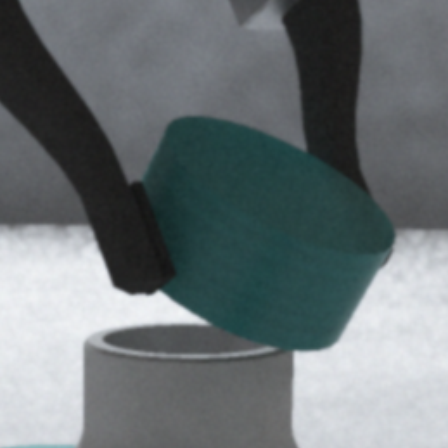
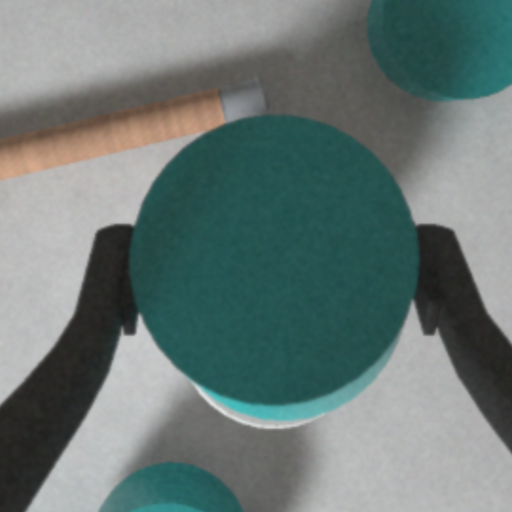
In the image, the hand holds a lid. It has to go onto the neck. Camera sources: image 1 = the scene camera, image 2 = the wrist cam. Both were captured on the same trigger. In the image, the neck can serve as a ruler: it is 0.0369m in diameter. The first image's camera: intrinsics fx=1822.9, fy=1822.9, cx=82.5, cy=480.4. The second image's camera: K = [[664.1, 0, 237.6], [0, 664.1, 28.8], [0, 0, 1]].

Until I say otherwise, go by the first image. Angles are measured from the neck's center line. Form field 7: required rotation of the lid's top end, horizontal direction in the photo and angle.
Left, 25°
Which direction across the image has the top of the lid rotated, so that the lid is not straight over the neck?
Right
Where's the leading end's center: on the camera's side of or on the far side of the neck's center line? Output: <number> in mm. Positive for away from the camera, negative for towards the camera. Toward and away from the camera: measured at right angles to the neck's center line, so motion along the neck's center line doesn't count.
-7.9
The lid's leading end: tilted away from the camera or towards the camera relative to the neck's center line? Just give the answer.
Away
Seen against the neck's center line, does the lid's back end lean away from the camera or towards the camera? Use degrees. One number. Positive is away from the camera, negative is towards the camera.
-16
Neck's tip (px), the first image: (188, 339)
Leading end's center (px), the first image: (230, 279)
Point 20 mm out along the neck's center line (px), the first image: (190, 224)
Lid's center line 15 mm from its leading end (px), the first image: (270, 204)
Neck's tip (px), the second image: (275, 323)
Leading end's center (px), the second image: (280, 278)
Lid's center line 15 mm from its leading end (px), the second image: (272, 250)
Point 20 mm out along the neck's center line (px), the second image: (285, 362)
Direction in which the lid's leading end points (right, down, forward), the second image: [0.12, 0.58, 0.81]
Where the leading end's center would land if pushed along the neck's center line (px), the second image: (274, 263)
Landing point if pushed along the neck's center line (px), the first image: (229, 347)
